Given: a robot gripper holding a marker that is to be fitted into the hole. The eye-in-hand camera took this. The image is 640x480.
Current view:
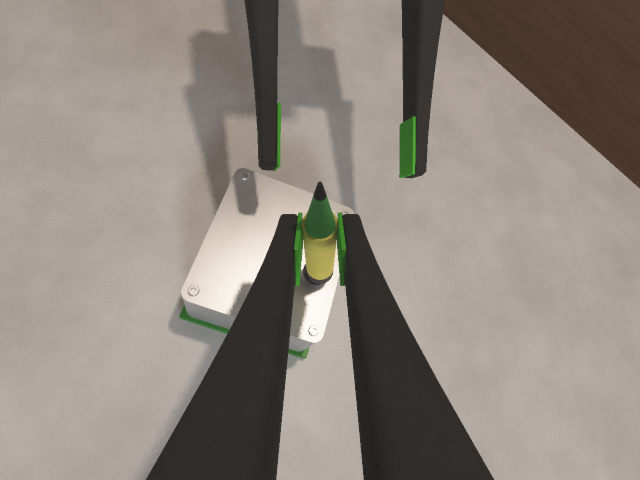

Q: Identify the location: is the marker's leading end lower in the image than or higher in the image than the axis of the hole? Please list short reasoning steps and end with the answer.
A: Bottom at (319, 271), hole at (316, 271)
Gap along the axis ≈ 7.1 mm
Pushed straight in, it lands at (316, 276)
Its miss has a component of 4.3 px down in the image
Scale that way ≈ 1.83 px/mm
Offset = 4.3 / 1.83 = 2.3 mm
Final answer: Lower
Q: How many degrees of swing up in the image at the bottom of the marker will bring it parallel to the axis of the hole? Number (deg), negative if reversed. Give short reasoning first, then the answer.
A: Bottom at (319, 271)
50 mm back along its center line: (319, 233)
If it were straight, that would be at (351, 232)
The difference has a component of 2.6 px down in the image
At about 2.38 px/mm, that's 2.6 / 2.38 = 1.1 mm
Its tail end leans asin(1.1 / 50) = 1° that way, so its bottom points up in the image
Final answer: -1
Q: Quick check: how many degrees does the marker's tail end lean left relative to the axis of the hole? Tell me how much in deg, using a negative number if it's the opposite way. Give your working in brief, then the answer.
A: Bottom at (319, 271)
50 mm back along its center line: (319, 233)
If it were straight, that would be at (351, 232)
The difference has a component of 31.1 px left
At about 2.51 px/mm, that's 31.1 / 2.51 = 12.4 mm
Its tail end leans asin(12.4 / 50) = 14° that way, so its bottom points right
Final answer: 14
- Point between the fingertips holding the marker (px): (320, 228)
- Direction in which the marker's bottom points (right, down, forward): [0.00, 0.37, 0.93]
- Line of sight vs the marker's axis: 17°
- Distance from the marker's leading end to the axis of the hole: 2.4 mm
